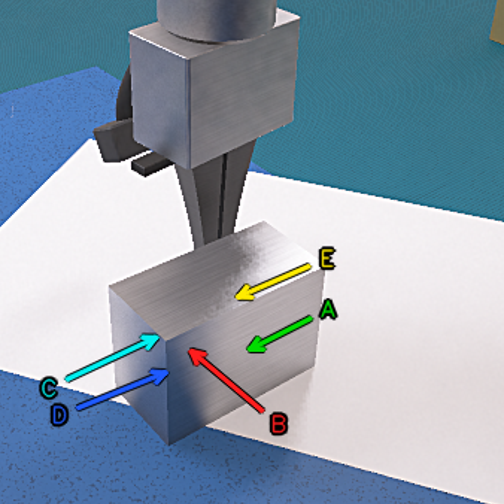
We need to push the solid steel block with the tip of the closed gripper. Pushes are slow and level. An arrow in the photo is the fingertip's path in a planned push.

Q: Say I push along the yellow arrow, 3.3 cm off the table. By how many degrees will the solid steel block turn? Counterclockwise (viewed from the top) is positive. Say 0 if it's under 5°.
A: 12

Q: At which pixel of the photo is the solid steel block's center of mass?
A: [218, 328]
